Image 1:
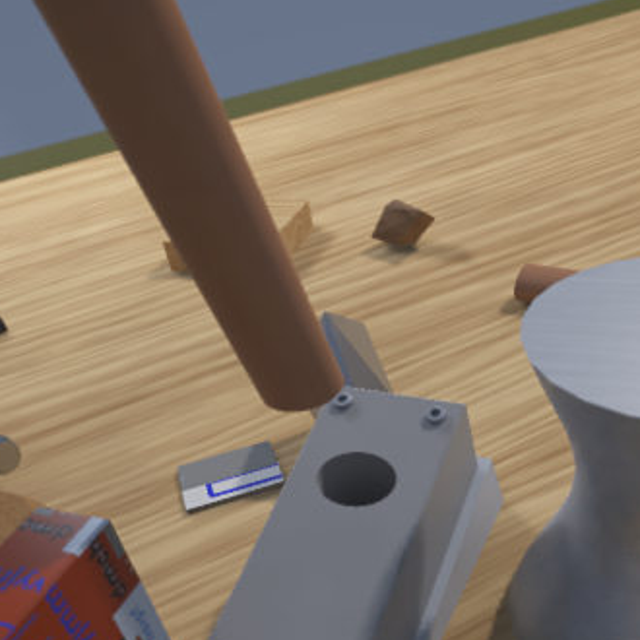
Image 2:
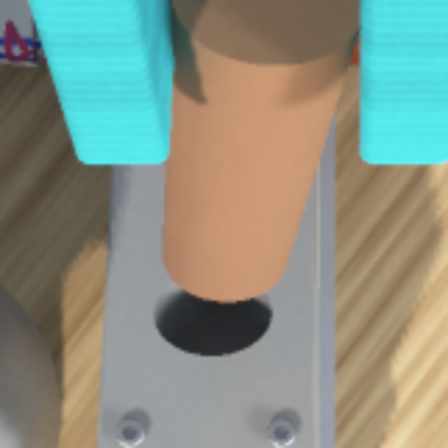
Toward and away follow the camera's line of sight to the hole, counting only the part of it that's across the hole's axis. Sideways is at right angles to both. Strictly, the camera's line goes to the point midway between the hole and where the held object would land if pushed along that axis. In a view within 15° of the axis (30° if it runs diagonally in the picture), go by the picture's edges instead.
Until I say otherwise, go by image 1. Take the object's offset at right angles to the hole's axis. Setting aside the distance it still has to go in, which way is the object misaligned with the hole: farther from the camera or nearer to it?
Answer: Farther

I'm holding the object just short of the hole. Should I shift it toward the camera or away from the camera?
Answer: I should shift it toward the camera.

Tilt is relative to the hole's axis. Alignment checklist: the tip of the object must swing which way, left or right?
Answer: left

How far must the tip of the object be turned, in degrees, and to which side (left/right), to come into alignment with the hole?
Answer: 1.6 degrees, left

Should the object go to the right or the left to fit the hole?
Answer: It should go to the right.

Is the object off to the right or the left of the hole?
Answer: It's off to the left.

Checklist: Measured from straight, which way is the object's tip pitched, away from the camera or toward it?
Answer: The tip is pitched 8.2° toward the camera.

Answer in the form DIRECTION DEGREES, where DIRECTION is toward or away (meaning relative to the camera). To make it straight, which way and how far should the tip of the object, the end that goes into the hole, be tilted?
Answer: away 8.2

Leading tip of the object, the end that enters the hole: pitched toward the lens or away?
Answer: Toward the lens
